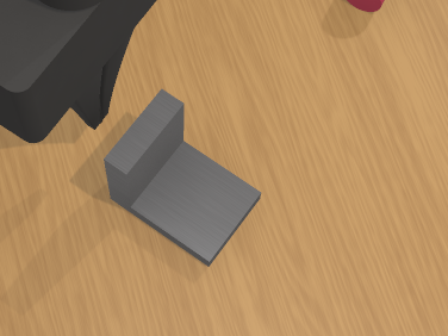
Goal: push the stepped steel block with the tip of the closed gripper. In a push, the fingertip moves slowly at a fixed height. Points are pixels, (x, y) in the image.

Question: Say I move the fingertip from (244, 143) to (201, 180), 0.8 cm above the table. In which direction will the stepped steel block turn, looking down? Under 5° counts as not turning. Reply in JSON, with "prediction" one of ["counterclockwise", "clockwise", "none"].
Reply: {"prediction": "clockwise"}
